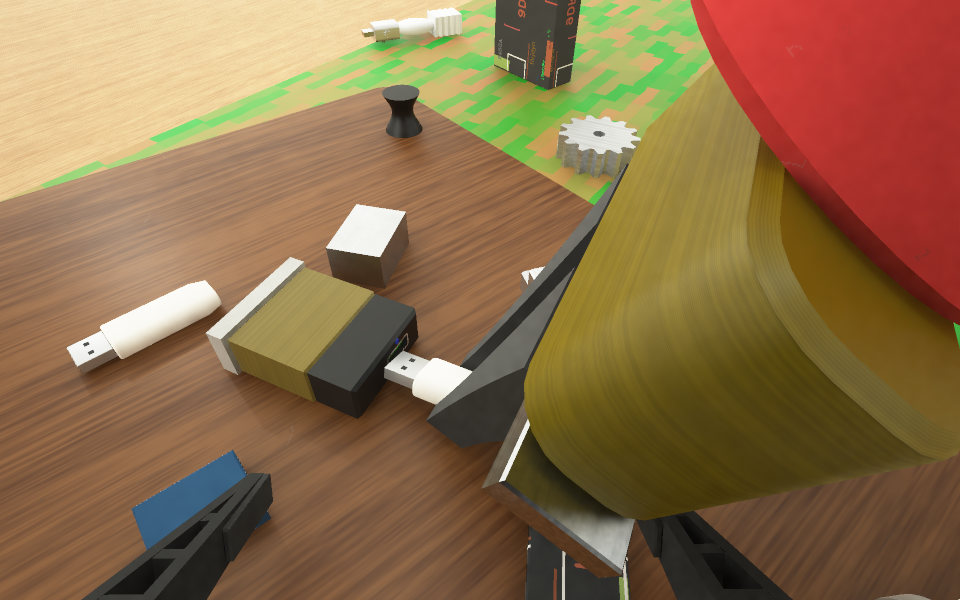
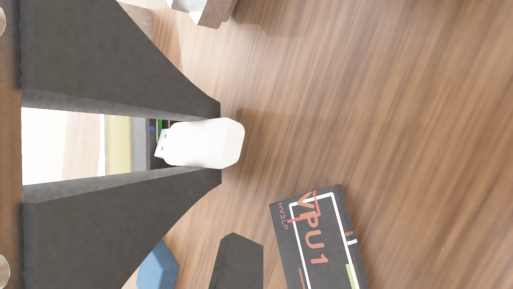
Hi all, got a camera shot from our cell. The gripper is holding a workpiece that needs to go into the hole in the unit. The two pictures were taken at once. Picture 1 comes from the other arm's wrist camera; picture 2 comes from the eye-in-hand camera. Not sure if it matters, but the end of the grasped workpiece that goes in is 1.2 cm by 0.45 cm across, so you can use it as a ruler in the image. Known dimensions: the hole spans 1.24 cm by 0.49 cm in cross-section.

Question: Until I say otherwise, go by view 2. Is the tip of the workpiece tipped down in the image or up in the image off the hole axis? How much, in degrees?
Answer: 0°
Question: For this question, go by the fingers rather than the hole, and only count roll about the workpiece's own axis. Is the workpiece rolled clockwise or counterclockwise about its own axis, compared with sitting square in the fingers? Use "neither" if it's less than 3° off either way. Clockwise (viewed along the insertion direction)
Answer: Clockwise
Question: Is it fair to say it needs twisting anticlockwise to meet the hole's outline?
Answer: Yes
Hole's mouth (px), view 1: [398, 350]
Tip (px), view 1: [393, 363]
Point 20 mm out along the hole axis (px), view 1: [448, 370]
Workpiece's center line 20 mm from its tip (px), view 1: [445, 384]
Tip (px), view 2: [162, 144]
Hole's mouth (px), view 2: [163, 129]
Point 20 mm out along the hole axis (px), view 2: [185, 126]
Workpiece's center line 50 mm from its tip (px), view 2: [231, 142]
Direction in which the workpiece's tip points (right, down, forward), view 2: [-0.65, 0.01, 0.76]
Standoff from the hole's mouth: 2.1 mm
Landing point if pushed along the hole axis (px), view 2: [160, 144]
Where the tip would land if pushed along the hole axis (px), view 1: [387, 361]
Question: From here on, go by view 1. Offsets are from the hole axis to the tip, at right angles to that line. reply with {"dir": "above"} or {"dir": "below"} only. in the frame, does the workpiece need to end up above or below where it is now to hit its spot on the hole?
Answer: {"dir": "above"}
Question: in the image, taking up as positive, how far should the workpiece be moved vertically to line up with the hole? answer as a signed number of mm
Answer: +4.7 mm
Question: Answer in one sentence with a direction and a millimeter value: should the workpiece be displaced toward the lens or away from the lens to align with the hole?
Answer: It should be displaced 4.8 mm away from the lens.
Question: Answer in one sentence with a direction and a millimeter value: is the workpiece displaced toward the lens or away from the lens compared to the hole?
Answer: It is displaced 4.8 mm toward the lens.
